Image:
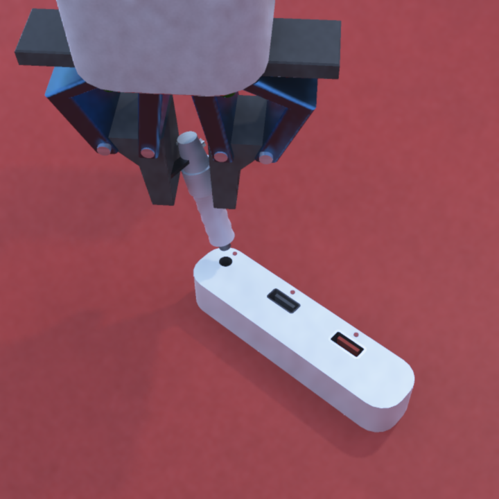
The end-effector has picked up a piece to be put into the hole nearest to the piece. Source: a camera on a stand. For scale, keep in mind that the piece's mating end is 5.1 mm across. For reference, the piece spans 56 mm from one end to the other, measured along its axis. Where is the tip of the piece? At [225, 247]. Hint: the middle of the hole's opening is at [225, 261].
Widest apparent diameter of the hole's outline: 14 px
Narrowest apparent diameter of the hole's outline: 10 px
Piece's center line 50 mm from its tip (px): [191, 151]
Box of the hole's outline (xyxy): [218, 256, 232, 266]
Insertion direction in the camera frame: [0.01, 0.67, 0.75]
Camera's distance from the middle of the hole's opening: 31.1 cm
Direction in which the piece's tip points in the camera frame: [0.22, 0.70, 0.68]
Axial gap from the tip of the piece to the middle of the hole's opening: 7.7 mm
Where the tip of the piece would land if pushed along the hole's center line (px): [225, 259]
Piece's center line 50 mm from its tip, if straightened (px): [220, 154]

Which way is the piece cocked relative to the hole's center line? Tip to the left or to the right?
Right

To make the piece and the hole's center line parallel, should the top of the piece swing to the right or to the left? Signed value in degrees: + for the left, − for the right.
-12

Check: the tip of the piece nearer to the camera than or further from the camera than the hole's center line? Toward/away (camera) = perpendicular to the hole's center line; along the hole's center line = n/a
Further

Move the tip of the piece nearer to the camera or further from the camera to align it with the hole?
Nearer

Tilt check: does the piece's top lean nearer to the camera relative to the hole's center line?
No

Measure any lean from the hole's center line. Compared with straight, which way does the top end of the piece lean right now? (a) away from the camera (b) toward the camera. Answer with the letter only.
a
